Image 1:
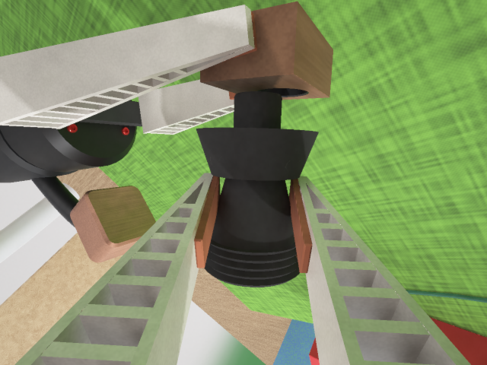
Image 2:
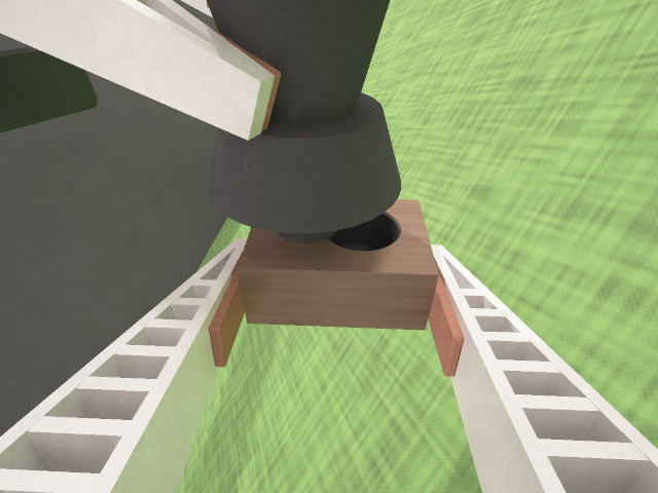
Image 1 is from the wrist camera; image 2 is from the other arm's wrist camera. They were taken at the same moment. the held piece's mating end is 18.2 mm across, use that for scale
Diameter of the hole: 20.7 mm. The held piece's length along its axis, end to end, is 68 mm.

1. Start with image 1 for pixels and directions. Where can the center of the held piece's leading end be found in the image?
[258, 95]
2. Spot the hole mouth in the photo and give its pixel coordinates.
[281, 93]
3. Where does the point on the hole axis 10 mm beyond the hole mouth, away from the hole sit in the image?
[280, 117]
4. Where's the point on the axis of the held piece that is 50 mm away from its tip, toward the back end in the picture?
[253, 223]
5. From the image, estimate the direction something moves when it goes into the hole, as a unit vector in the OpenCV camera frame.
[0.03, -0.99, -0.17]
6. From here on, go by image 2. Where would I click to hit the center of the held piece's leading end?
[306, 223]
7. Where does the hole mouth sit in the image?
[361, 226]
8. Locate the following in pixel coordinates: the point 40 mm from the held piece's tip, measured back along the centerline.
[301, 57]
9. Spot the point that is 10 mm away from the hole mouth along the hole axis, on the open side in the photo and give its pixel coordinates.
[363, 194]
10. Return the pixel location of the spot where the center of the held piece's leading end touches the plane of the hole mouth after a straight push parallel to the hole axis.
[306, 232]
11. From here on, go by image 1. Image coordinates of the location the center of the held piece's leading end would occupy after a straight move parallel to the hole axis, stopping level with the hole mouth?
[258, 87]
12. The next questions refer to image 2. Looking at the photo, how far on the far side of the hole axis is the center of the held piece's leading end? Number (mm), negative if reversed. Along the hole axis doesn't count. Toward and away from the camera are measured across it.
-3.5
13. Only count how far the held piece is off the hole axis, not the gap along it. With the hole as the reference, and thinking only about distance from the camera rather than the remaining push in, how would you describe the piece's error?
Closer to the camera than the target
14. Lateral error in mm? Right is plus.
-14.7 mm
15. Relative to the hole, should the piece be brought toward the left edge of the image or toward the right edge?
It should be brought toward the right edge.
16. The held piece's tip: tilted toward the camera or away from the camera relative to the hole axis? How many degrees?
0°
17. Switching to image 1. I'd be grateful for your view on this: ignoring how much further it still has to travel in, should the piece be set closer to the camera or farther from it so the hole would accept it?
farther
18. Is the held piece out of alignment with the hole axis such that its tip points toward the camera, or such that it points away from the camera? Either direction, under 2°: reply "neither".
neither
